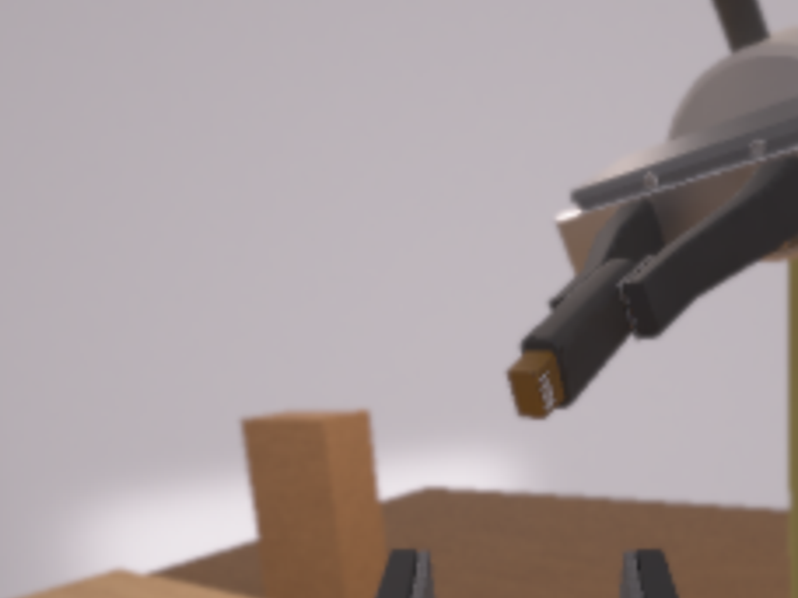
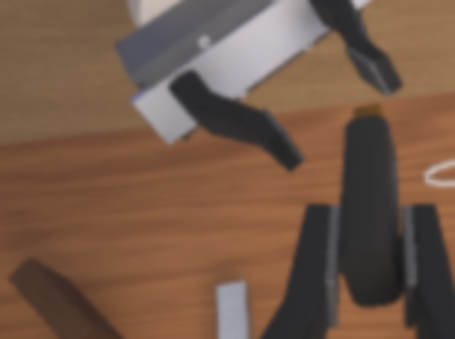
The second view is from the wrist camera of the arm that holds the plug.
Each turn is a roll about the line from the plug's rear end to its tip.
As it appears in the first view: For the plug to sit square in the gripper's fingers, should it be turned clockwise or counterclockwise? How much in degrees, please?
counterclockwise, 12 degrees

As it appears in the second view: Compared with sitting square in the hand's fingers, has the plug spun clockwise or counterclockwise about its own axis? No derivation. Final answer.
counterclockwise

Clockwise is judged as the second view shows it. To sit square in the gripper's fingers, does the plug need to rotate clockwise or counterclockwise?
clockwise
